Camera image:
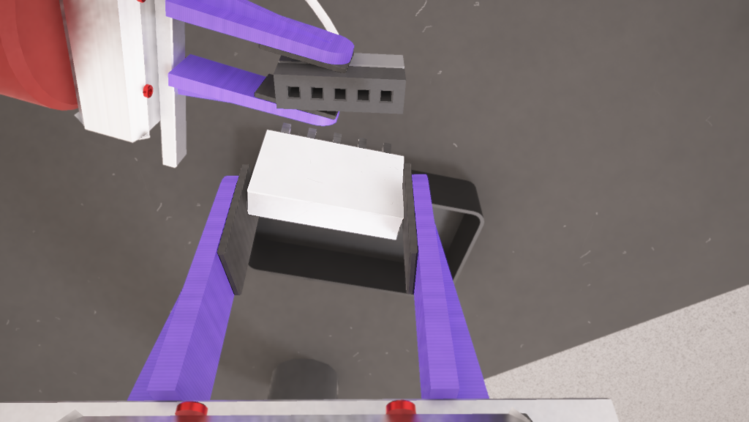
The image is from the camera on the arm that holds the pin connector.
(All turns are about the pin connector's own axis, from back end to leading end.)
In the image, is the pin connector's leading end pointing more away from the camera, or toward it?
Away

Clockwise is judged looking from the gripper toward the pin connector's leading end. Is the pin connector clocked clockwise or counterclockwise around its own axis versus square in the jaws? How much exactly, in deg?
Clockwise, 12°

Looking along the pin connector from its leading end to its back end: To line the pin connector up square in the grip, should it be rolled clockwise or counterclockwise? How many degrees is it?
Clockwise, 12°

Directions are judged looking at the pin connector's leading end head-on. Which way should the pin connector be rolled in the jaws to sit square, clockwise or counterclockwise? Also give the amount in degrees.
Clockwise, 12°

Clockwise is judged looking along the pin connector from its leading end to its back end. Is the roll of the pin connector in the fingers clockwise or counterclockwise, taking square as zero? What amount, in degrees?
Counterclockwise, 12°
